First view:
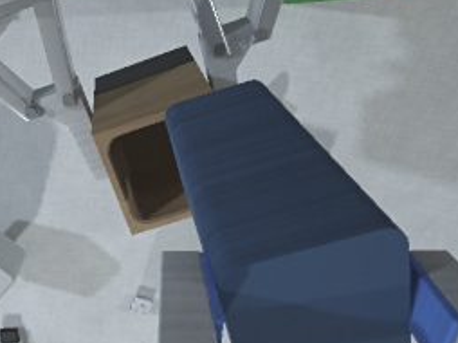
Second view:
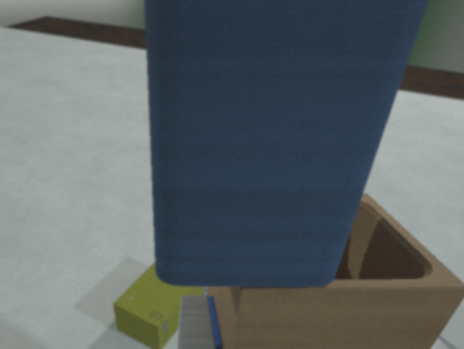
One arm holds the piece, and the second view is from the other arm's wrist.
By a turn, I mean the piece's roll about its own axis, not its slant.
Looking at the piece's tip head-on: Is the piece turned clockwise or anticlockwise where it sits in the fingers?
clockwise

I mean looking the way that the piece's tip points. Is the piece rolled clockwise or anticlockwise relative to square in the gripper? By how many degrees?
anticlockwise, 17 degrees

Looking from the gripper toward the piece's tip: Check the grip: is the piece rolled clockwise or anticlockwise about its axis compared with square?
anticlockwise
